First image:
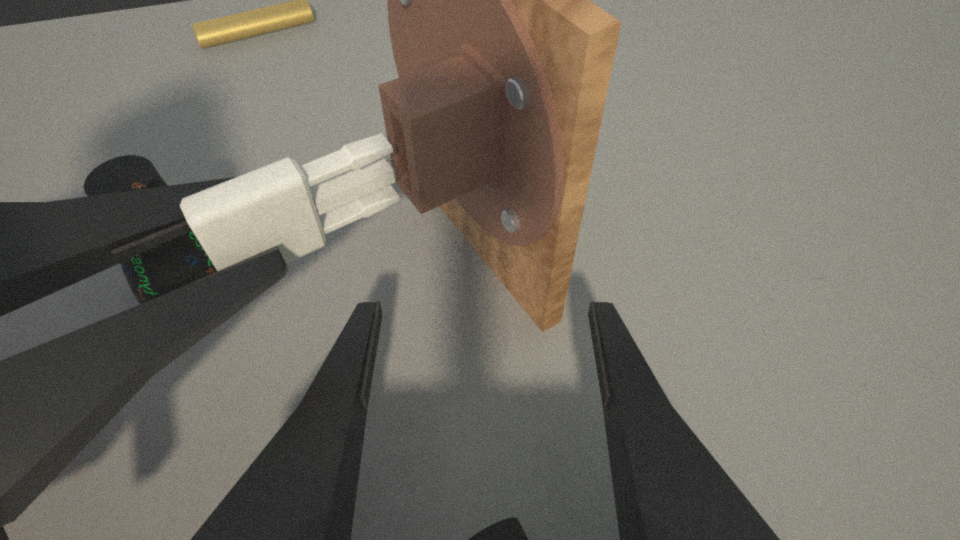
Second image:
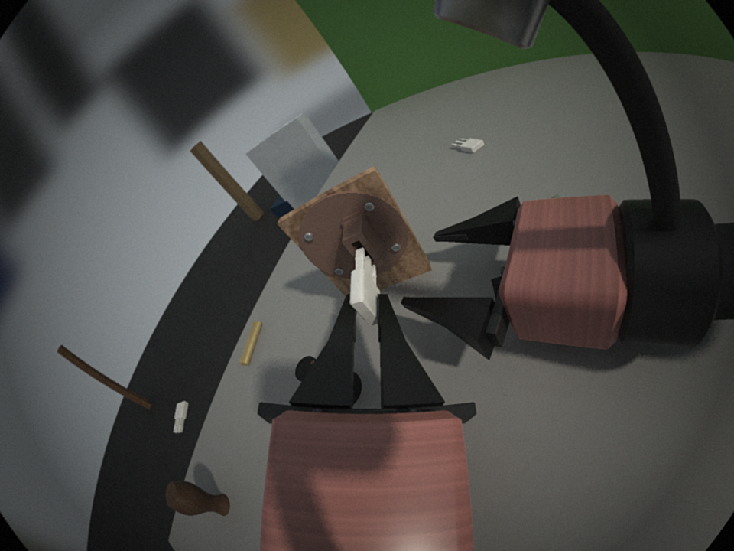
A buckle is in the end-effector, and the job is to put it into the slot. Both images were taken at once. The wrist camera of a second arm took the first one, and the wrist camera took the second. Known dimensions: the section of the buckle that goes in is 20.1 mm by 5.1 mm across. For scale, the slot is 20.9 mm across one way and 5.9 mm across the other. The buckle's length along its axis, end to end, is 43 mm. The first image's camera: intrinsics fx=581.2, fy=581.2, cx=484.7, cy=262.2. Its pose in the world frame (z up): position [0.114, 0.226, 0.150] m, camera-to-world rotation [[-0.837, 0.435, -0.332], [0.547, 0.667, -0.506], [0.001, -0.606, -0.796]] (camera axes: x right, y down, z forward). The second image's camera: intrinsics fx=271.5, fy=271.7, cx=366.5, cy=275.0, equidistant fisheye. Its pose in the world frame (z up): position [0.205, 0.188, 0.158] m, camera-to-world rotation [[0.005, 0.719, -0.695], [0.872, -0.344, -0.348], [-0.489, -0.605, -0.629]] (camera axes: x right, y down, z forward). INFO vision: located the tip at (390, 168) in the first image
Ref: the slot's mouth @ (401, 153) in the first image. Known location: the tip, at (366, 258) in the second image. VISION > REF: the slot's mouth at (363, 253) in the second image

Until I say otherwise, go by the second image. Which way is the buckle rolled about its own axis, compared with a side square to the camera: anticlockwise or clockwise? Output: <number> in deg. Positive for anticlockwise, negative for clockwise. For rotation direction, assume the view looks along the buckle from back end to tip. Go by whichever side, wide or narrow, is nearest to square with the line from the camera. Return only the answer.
27

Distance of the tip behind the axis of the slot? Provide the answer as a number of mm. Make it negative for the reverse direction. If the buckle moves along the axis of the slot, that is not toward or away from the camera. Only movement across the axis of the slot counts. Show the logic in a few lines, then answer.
The second image: tip at (366, 258), slot at (363, 253)
The first image: tip at (390, 168), slot at (401, 153)
Let g be the gap along the axis, d the offset away from the second image's camera, and s the offset to the right in the second image
s ≈ 1.8 mm
In the second image it looks 3.5 mm out along the axis: 0.66 g + 0.75 d - 0.01 s = 3.5
In the first image it looks 3.6 mm out along the axis: 0.96 g + 0.27 d - 0.08 s = 3.6
Solving: g = 3.4 mm, d = 1.7 mm
So: 1.7

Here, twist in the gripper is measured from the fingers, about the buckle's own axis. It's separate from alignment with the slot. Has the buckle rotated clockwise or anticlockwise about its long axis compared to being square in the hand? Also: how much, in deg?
Anticlockwise, 27 deg

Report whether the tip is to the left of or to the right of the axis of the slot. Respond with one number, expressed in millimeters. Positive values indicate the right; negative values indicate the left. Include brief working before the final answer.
Tip at (366, 258), slot at (363, 253)
Gap along the axis ≈ 3.4 mm
Pushed straight in, it lands at (366, 255)
Its miss has a component of 2.8 px to the right
Scale that way ≈ 1.56 px/mm
Offset = 2.8 / 1.56 = 1.8 mm
So: 1.8

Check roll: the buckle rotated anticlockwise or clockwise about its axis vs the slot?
Clockwise

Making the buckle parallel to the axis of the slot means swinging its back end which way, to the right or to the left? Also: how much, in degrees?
0 deg
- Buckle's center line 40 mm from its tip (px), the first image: (219, 241)
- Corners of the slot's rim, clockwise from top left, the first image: (389, 109), (402, 124), (411, 193), (400, 178)
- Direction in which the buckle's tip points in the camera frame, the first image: [0.84, -0.43, 0.33]
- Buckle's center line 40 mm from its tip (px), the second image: (366, 309)
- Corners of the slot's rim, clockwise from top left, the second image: (350, 243), (358, 240), (375, 261), (367, 265)
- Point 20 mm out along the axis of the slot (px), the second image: (363, 275)
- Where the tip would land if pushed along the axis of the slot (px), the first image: (403, 162)
